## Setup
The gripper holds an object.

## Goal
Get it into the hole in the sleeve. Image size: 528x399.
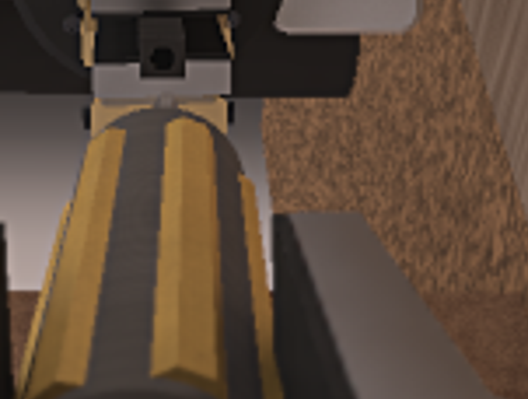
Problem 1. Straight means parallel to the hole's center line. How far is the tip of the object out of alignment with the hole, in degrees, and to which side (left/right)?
3 degrees, right
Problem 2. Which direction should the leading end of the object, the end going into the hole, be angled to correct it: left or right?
left
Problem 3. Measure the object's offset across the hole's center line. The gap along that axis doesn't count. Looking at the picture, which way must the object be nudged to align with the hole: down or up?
Up
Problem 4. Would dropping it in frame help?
No
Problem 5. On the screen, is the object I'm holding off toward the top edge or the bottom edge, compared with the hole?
bottom
